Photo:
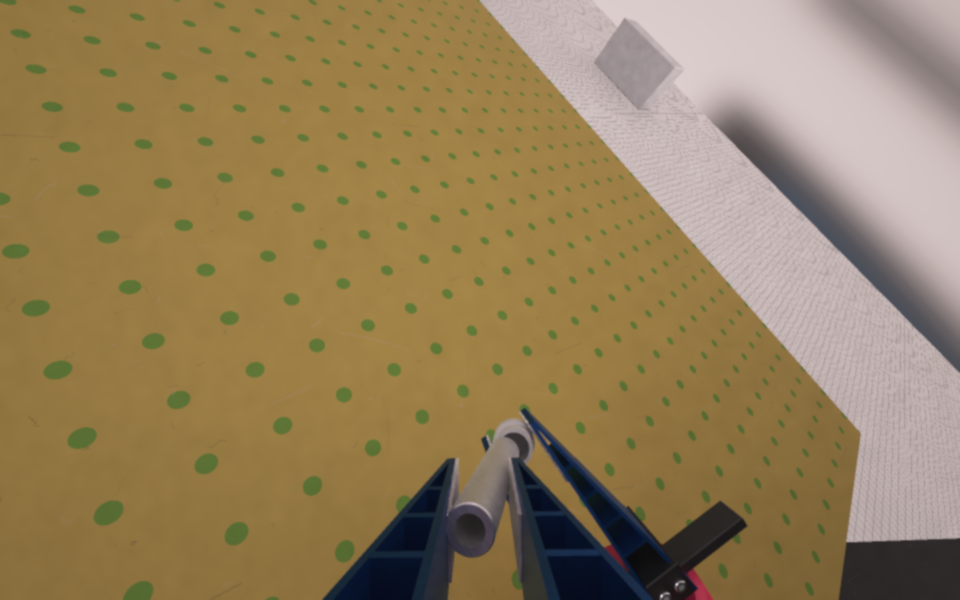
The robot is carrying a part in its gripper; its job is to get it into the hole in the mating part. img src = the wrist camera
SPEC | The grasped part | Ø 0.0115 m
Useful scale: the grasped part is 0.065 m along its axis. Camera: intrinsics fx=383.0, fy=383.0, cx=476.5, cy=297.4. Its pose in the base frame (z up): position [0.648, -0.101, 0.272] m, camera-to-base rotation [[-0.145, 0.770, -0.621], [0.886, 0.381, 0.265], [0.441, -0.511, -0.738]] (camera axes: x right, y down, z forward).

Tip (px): (504, 452)

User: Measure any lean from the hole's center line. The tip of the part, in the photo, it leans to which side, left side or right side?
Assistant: right

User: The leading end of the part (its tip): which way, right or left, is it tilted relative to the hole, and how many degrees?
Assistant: Right, 6°
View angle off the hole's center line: 10°
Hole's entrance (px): (514, 448)

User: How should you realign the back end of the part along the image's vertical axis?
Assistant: Tilt it up

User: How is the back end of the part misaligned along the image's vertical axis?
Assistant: Tilted down
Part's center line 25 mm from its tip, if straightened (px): (502, 467)

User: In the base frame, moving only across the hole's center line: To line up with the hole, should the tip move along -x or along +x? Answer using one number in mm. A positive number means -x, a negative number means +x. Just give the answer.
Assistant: 1.7

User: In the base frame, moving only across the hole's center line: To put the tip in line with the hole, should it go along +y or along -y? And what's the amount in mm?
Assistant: 2.8 mm +y

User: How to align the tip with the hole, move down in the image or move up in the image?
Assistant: Up

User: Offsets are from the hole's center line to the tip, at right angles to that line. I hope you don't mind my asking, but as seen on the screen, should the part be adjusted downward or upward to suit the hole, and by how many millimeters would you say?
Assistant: Upward, 1.5 mm

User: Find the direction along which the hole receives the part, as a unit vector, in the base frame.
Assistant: [-0.47, 0.41, -0.78]
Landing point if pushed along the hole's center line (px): (504, 452)

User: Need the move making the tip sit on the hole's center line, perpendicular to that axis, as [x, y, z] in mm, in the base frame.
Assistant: [-1.7, 2.8, 2.5]
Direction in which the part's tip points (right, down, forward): [0.19, 0.13, 0.97]

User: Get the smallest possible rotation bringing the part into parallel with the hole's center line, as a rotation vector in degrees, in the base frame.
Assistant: [-5, -5, 0]
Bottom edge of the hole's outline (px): (514, 464)
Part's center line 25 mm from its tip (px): (495, 472)
